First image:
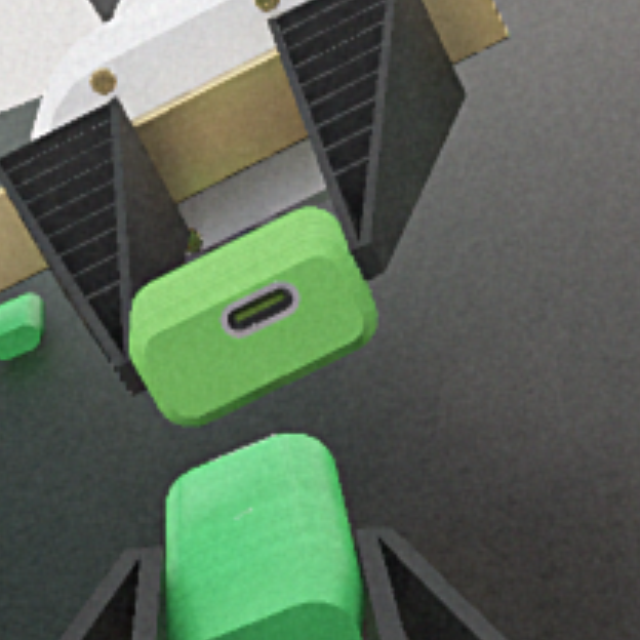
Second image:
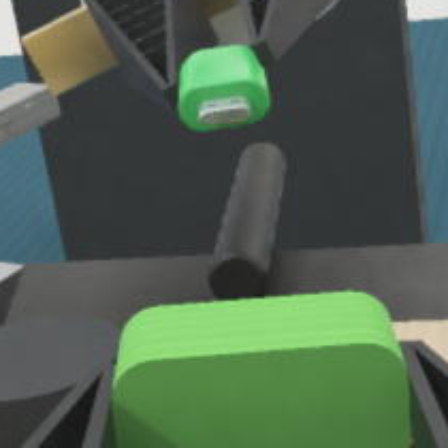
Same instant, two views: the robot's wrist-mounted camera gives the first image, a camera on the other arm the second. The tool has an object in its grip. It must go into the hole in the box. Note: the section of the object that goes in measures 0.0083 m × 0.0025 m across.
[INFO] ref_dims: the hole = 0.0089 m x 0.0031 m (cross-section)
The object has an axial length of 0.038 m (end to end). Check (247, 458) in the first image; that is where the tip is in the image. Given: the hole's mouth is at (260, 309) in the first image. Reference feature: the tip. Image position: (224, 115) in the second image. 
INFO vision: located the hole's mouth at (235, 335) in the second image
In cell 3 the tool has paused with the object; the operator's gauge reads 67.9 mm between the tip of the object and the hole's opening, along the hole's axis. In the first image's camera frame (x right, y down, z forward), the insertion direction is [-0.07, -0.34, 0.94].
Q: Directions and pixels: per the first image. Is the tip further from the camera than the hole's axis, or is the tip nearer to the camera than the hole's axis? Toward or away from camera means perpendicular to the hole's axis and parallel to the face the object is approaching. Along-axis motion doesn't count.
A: Nearer
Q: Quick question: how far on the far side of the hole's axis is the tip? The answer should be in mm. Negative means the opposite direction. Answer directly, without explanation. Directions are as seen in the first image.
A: -7.9
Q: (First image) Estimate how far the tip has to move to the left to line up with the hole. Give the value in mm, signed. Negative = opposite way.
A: -3.1
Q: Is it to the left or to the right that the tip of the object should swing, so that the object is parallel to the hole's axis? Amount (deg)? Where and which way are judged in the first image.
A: 0.5 degrees right
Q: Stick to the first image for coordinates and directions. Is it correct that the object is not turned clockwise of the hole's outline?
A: No
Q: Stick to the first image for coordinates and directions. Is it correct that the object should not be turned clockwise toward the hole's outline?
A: Yes
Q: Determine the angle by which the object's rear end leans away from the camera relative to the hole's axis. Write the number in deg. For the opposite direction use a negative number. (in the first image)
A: 0.0
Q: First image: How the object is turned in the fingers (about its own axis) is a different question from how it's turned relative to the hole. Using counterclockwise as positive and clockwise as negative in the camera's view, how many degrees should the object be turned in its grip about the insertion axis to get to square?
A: -18.4°
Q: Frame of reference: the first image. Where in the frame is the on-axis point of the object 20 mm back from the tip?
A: (258, 553)
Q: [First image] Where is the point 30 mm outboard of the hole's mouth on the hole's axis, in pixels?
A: (271, 392)
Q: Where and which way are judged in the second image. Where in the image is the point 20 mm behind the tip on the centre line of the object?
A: (223, 87)
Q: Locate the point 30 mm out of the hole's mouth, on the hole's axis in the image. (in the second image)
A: (232, 246)
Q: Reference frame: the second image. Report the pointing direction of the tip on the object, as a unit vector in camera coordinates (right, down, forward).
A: [0.07, 0.35, -0.94]
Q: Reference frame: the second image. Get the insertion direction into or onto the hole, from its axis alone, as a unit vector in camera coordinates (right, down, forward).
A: [0.06, 0.35, -0.94]
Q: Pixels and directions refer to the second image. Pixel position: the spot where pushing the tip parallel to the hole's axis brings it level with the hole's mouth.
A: (230, 266)
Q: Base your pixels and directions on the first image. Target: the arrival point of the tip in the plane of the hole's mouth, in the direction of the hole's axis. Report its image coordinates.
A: (228, 251)
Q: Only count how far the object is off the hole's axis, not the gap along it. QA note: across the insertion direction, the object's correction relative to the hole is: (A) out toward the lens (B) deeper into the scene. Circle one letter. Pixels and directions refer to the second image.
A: B
